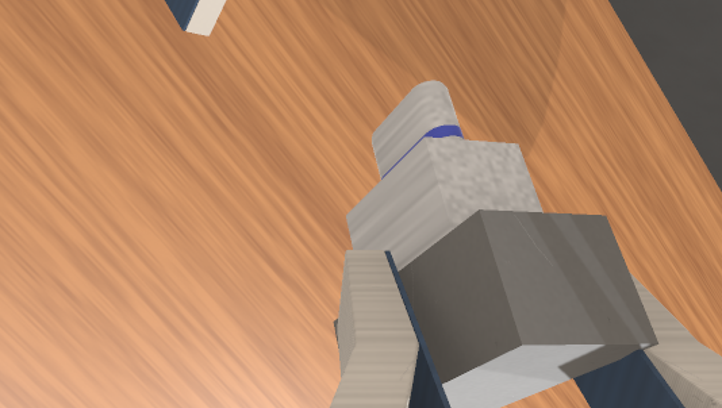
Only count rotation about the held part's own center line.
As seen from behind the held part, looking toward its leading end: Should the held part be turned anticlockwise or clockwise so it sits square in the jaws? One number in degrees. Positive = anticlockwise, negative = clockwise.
16
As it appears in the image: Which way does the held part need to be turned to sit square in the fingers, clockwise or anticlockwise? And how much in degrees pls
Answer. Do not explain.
16° anticlockwise
